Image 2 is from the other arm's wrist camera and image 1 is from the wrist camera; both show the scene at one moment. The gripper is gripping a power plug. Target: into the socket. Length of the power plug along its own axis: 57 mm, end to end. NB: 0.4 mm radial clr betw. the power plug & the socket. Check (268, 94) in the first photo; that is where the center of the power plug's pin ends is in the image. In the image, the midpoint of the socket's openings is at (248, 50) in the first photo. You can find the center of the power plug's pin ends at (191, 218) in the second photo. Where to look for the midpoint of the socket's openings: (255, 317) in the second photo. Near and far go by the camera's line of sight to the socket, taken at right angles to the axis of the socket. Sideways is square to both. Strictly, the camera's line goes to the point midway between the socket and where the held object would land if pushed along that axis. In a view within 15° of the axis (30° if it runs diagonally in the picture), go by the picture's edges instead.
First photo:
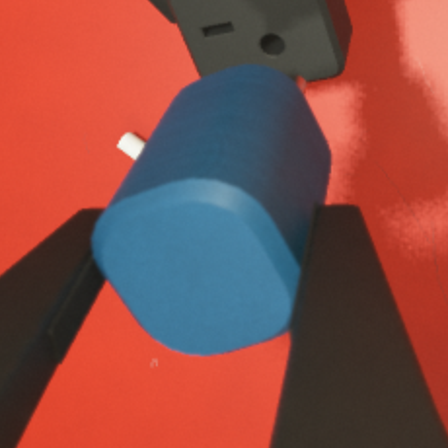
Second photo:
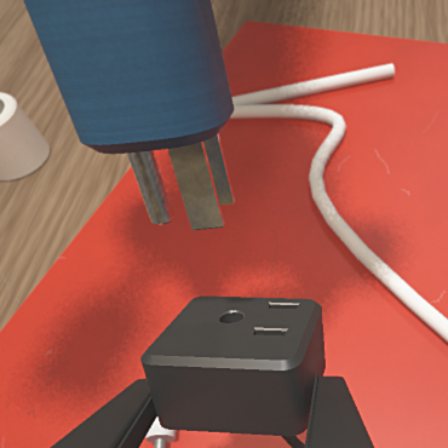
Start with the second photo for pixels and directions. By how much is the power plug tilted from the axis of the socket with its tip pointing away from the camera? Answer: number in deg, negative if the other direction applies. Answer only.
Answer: 4
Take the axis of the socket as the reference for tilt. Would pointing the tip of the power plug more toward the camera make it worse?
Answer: No
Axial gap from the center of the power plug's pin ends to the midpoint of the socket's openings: 24 mm
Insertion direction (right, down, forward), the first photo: [0.06, -0.54, 0.84]
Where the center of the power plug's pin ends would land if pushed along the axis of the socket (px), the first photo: (288, 37)
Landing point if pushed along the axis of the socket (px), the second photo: (211, 318)
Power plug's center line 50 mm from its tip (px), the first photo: (210, 250)
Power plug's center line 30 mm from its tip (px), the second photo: (142, 57)
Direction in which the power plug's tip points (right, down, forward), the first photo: [0.03, -0.45, 0.89]
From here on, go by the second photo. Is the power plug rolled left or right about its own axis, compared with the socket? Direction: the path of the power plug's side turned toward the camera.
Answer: Right
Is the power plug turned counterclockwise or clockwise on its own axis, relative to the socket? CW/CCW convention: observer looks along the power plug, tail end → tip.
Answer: Counterclockwise
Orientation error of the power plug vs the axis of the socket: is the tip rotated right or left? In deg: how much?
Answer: Right, 5°
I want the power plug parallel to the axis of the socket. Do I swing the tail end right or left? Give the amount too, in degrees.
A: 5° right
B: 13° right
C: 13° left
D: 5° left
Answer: A
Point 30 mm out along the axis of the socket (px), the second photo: (236, 189)
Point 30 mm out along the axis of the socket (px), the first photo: (215, 124)
